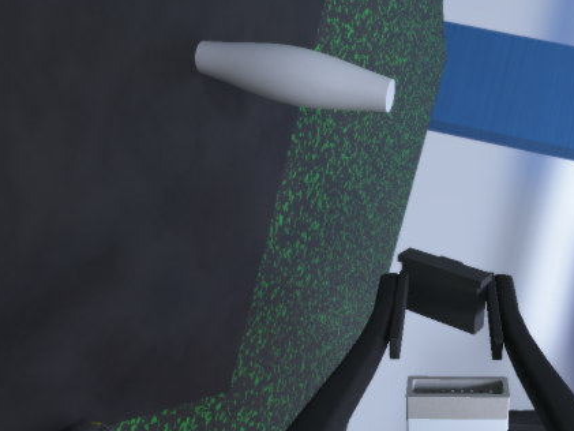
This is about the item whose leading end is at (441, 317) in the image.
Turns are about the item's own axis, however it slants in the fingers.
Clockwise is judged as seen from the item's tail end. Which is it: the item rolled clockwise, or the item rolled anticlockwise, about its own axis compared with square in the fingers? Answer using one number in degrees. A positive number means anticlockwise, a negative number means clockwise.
-31.9
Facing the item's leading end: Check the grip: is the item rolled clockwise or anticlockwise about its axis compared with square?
Anticlockwise
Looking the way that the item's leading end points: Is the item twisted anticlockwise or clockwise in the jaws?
Clockwise
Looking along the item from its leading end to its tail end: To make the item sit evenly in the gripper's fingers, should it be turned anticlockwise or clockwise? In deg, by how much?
31.9° clockwise
